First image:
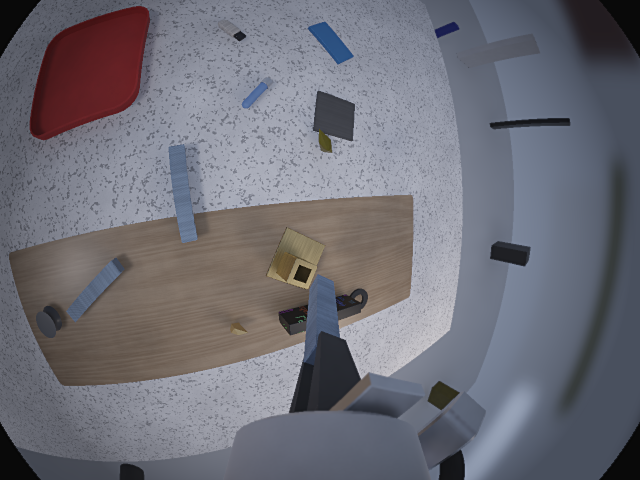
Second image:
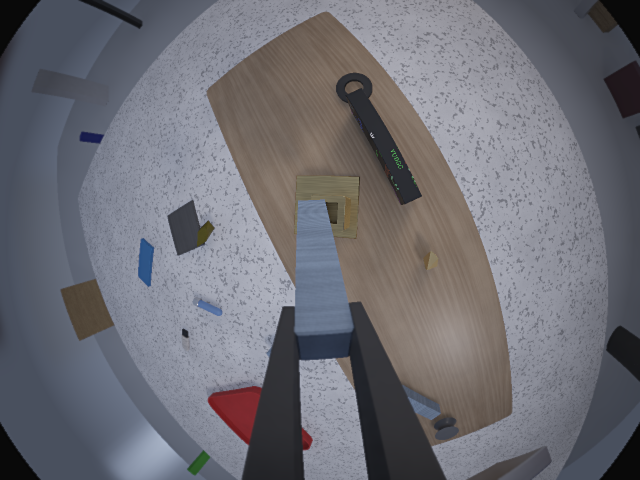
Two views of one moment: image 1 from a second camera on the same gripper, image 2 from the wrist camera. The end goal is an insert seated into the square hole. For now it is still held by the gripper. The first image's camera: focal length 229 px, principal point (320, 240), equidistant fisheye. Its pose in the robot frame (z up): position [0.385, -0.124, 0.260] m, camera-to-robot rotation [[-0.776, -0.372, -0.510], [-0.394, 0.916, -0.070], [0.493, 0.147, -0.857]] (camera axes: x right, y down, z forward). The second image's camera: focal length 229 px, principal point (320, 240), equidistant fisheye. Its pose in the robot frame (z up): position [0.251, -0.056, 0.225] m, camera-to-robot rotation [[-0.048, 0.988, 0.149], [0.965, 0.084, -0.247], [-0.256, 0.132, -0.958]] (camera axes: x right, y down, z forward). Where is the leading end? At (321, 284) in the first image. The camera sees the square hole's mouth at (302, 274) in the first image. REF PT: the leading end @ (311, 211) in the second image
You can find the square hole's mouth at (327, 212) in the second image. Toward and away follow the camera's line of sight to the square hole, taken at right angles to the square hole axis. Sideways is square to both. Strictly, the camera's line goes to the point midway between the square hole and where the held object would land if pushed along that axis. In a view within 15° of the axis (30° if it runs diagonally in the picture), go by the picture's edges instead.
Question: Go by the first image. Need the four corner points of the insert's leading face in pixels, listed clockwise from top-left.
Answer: (318, 274), (332, 281), (325, 293), (310, 287)

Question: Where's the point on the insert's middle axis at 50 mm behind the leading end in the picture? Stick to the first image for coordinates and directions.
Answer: (321, 313)

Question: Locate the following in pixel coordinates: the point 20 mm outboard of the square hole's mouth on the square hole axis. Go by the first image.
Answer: (310, 279)

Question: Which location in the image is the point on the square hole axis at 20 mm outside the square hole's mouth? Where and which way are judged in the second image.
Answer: (321, 213)

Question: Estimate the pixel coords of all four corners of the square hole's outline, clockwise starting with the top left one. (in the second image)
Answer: (317, 201), (338, 202), (336, 224), (316, 222)

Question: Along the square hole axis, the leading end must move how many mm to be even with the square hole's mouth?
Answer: 39.1 mm

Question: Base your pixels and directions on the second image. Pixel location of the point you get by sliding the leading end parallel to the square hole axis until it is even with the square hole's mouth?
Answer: (325, 211)

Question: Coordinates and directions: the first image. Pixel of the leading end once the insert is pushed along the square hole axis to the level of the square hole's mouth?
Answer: (304, 273)

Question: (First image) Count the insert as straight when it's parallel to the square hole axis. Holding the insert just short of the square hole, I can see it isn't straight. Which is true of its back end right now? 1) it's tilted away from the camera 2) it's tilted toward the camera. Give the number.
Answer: 2

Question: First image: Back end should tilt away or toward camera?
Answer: away

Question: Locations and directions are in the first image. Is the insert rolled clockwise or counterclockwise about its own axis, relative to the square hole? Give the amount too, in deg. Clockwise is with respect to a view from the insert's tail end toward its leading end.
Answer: Counterclockwise, 1.4 deg

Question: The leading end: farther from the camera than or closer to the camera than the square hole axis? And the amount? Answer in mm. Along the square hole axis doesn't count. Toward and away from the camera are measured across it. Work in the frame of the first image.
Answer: Farther, 1.1 mm

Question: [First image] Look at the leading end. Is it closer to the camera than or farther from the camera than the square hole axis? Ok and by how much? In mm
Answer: Farther, 1.1 mm

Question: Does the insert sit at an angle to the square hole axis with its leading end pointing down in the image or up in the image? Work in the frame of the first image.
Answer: Up

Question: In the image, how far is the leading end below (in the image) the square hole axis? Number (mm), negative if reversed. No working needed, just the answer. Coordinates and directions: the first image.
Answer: -1.7

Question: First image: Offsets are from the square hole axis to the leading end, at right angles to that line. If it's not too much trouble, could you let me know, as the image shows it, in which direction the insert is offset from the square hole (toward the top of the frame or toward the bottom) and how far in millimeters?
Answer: Toward the top of the frame, 1.7 mm
